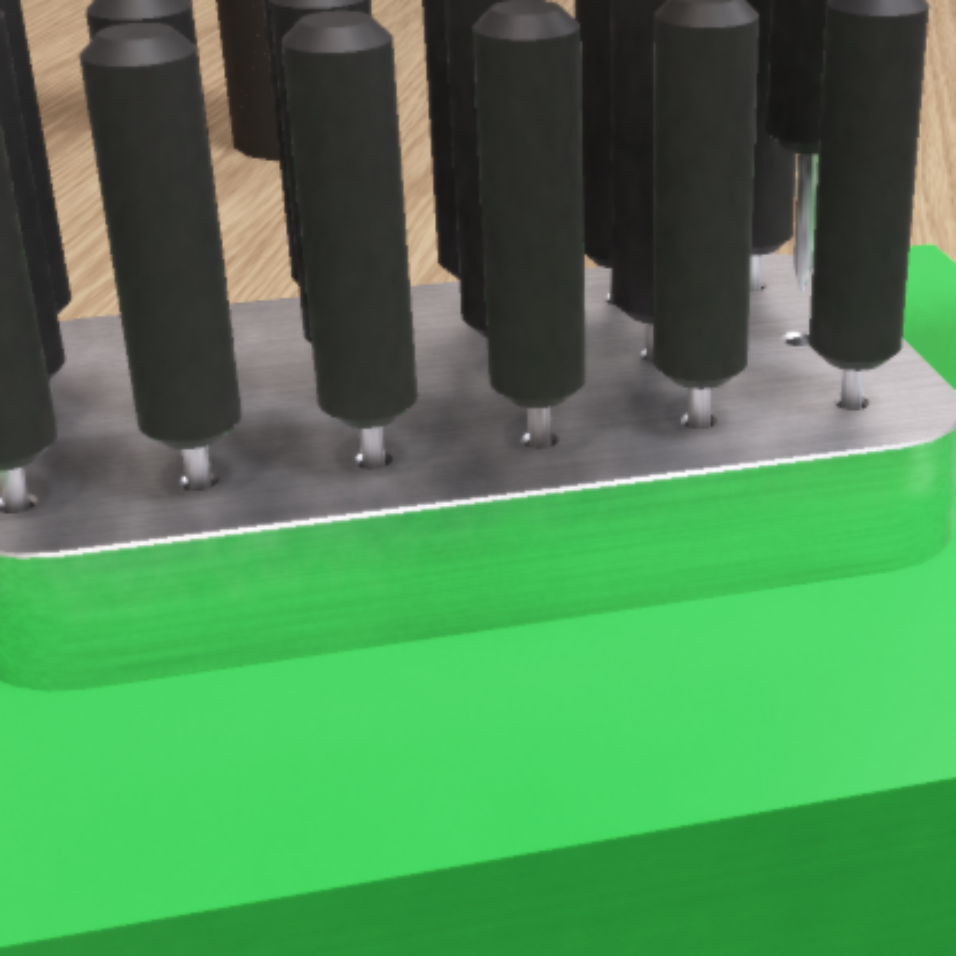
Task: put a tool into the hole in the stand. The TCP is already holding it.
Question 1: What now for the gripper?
Shift the tool 0.7 mm toward the viewer. Then guide it straight in.
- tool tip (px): (801, 291)
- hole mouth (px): (797, 339)
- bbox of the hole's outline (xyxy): [784, 334, 810, 344]
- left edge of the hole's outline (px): (784, 338)
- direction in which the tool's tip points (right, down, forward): [0.00, 0.89, 0.45]
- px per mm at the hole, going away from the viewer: 3.1
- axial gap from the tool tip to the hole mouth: 6.6 mm
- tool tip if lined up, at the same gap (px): (799, 293)
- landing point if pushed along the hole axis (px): (799, 337)
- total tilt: 1°
